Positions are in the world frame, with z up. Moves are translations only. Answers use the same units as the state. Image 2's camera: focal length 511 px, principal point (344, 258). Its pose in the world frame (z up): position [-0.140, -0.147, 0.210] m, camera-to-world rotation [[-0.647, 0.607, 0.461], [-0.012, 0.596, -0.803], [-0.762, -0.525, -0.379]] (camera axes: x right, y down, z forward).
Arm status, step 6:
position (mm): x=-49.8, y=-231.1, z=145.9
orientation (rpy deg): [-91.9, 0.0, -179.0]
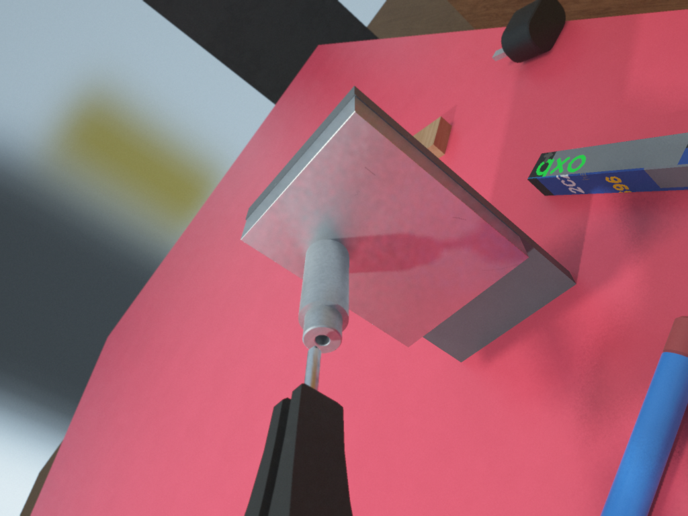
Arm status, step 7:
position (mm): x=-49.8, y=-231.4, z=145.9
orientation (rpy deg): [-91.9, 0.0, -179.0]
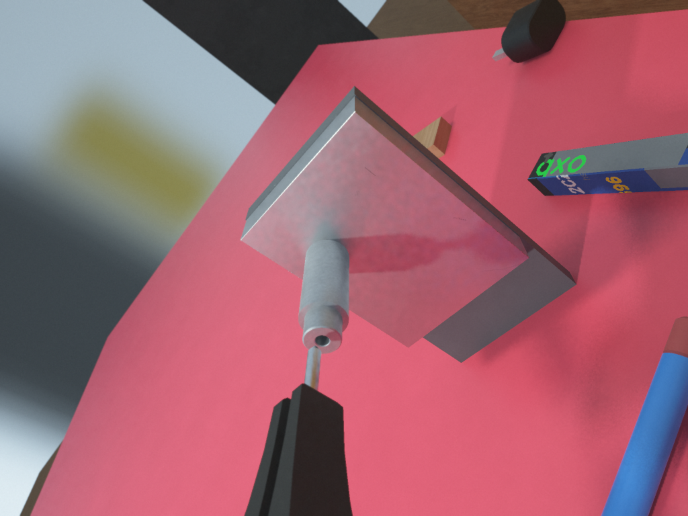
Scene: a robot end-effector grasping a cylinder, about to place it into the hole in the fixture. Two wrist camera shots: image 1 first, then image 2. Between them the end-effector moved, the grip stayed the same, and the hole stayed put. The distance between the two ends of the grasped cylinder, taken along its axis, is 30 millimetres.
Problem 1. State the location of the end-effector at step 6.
x=-49.8, y=-231.1, z=145.9

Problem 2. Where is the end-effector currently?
x=-49.8, y=-231.4, z=145.9

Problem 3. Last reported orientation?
[-91.9, 0.0, -179.0]
